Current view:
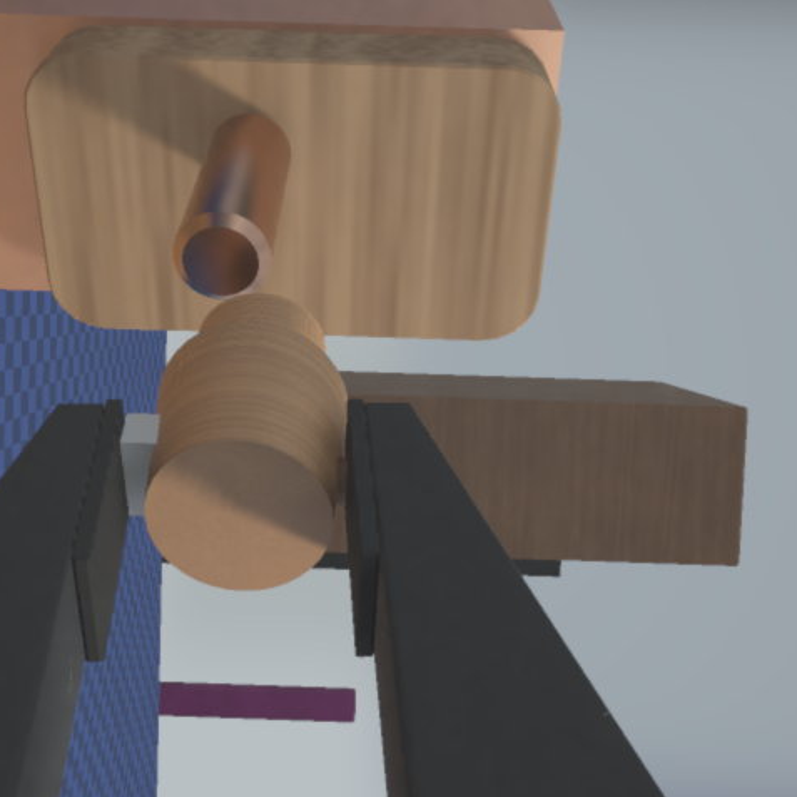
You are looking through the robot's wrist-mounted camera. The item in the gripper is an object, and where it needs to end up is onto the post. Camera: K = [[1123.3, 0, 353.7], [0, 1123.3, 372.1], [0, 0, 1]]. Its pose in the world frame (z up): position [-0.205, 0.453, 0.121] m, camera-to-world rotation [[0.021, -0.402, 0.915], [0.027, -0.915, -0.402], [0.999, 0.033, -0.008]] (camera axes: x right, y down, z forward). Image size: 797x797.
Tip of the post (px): [220, 261]
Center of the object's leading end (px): [261, 345]
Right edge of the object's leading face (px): [323, 357]
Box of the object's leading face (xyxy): [198, 292, 325, 394]
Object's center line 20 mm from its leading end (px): [251, 426]
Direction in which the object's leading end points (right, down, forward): [0.01, -0.62, 0.79]
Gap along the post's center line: 11.0 mm
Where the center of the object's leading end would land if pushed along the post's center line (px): [267, 311]

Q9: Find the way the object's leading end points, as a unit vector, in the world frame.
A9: [0.97, 0.25, -0.01]

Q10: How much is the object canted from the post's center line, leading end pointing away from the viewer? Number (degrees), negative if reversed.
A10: -5

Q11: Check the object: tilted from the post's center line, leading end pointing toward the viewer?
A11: Yes

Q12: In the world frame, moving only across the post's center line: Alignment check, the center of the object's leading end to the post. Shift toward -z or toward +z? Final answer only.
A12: -z

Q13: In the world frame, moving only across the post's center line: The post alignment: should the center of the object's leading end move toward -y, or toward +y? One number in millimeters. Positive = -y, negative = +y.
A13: -8.9

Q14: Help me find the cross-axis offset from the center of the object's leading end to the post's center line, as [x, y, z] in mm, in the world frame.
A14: [-1.4, 8.9, -7.6]

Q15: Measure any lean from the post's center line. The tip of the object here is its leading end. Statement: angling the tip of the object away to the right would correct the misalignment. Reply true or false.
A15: true

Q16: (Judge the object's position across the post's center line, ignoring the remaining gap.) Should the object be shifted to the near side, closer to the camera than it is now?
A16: Yes

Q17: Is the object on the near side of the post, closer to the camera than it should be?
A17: No
